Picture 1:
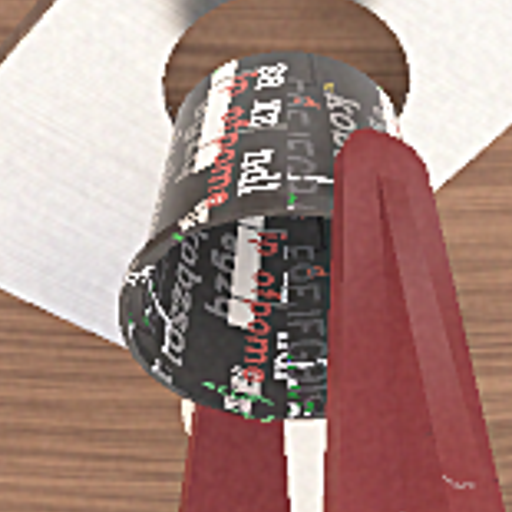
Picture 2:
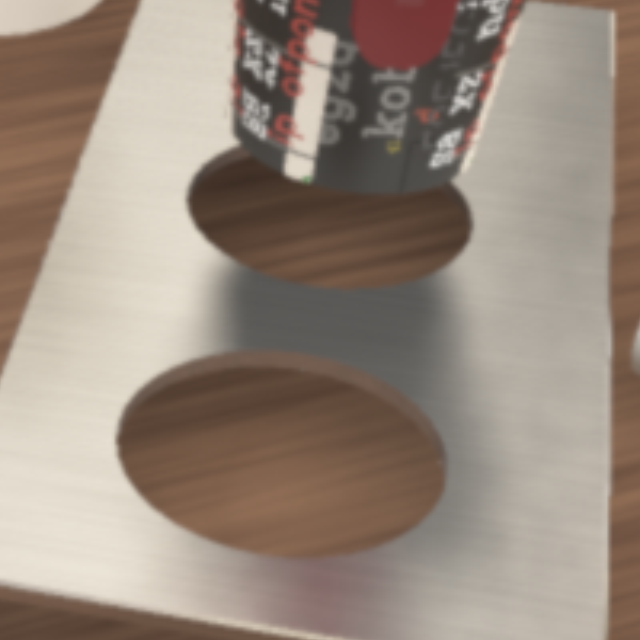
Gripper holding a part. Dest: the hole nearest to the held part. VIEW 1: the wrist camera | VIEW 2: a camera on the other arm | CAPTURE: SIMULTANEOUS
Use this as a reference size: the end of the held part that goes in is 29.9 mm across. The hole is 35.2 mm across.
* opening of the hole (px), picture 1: [286, 89]
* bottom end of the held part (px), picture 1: [286, 139]
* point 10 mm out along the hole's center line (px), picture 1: [291, 136]
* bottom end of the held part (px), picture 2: [349, 128]
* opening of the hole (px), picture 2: [328, 207]
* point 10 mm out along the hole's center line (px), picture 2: [337, 138]
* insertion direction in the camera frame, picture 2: [-0.01, 0.84, 0.55]
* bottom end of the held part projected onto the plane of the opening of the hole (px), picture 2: [339, 211]
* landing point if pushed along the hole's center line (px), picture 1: [281, 82]
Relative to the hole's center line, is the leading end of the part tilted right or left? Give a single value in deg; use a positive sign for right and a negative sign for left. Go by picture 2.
-3.1
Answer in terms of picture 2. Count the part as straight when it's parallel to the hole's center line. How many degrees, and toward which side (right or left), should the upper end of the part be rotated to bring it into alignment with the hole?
3.1° to the left
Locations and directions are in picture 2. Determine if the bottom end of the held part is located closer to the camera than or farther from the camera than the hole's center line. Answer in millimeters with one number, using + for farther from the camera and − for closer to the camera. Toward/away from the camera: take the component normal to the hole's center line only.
-1
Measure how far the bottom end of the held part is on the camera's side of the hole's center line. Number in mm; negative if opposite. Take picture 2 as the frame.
1
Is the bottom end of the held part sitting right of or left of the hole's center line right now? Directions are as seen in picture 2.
right
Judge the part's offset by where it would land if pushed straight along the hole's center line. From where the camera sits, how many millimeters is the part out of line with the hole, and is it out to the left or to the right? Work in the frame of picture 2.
1 mm, to the right
